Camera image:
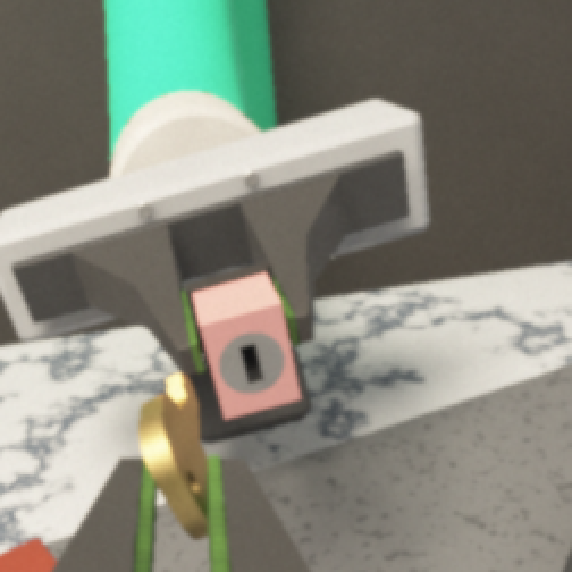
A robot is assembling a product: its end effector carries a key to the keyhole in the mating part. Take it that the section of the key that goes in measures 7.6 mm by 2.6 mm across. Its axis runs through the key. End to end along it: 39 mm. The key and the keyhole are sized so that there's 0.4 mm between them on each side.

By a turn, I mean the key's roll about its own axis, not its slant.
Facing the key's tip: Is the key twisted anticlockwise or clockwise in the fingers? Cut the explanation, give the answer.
Clockwise

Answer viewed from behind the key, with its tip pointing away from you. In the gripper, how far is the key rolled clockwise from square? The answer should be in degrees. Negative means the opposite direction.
-26.6
